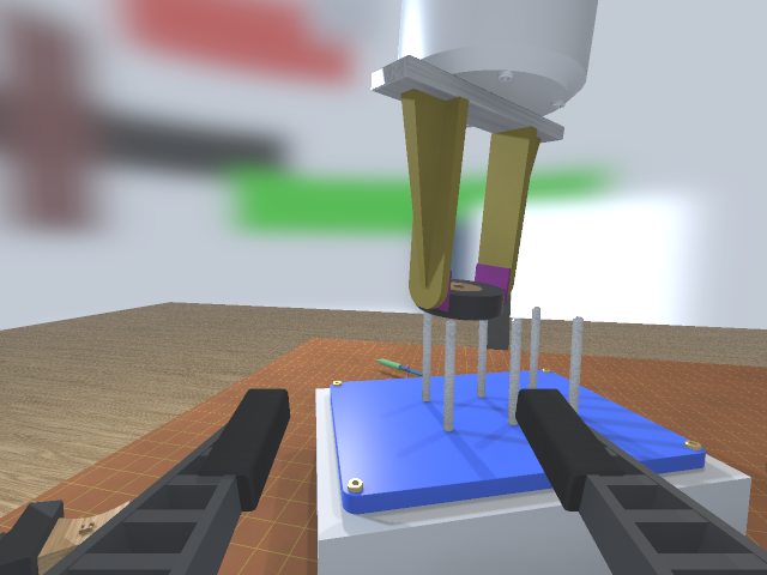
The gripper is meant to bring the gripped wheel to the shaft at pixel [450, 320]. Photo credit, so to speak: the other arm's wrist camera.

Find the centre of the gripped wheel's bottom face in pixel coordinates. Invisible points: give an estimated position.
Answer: [457, 308]
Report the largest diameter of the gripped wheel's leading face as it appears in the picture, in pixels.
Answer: 87 px
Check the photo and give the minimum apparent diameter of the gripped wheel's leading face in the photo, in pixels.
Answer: 21 px
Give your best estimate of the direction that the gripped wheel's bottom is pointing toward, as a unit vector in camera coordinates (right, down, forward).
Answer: [-0.06, 0.98, 0.19]
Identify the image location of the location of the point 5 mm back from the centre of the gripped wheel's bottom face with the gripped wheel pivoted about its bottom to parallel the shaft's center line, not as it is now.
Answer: [457, 297]
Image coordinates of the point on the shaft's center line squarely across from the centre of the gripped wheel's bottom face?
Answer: [451, 297]
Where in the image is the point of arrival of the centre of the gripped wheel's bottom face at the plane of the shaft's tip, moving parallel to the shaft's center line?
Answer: [456, 337]
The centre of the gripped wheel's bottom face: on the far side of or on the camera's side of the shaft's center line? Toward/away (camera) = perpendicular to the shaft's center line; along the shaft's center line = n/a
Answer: Camera's side
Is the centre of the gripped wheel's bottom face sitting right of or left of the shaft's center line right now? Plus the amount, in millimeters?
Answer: Right, 3.0 mm
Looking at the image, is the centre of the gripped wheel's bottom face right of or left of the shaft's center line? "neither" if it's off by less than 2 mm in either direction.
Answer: Right
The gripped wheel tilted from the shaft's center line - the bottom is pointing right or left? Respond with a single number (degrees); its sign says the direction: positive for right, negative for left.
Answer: -4
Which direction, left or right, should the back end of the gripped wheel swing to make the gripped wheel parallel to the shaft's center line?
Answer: Left
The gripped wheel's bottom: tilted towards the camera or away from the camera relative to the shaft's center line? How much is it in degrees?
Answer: Away, 5°
